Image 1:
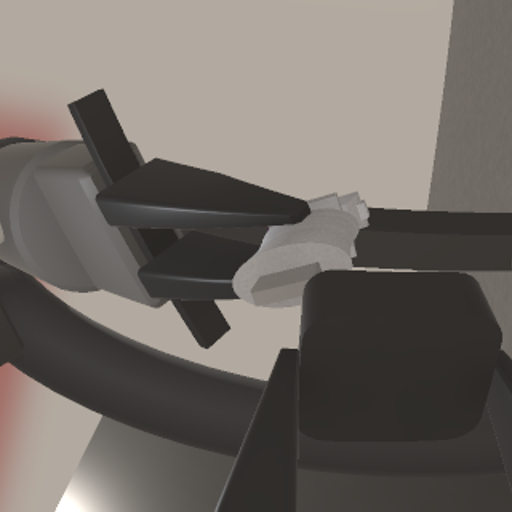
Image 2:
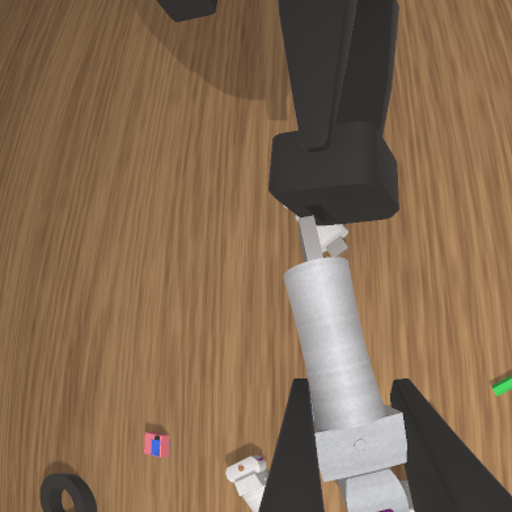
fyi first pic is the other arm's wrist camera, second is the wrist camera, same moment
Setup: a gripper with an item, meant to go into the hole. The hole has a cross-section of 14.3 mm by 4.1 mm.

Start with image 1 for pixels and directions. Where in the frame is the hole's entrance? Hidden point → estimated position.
[414, 306]
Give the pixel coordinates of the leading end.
[283, 293]
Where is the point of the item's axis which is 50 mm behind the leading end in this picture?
[312, 231]
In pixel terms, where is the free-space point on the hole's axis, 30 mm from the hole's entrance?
[394, 232]
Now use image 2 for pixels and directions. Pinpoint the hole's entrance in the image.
[321, 214]
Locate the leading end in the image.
[305, 224]
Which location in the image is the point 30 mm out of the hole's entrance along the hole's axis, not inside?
[317, 321]
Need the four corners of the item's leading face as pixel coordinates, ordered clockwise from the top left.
[298, 218], [313, 215], [311, 230], [298, 233]
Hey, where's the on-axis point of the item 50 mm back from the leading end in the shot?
[356, 443]
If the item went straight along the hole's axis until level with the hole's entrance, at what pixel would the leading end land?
[307, 180]
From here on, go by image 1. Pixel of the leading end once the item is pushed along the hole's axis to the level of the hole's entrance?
[280, 324]
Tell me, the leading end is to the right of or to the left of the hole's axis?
left
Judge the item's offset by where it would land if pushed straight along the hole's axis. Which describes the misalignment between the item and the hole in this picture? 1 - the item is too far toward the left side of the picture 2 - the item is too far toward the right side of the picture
1
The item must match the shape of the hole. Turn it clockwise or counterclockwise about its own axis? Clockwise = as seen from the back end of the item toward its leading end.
counterclockwise
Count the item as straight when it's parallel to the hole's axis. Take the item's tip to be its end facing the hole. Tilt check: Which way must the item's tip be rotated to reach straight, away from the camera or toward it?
The tip must be rotated 13° away from the camera.
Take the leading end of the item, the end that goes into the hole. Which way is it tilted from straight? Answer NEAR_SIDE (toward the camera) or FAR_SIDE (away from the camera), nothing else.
NEAR_SIDE
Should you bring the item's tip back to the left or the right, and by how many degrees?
The right, 5°
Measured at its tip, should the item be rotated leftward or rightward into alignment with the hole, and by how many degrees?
Rightward, 5°
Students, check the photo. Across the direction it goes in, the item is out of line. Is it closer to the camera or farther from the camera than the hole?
Farther
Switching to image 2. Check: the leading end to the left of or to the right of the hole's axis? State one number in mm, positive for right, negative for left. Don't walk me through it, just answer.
-3.8
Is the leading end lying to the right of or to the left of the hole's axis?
left
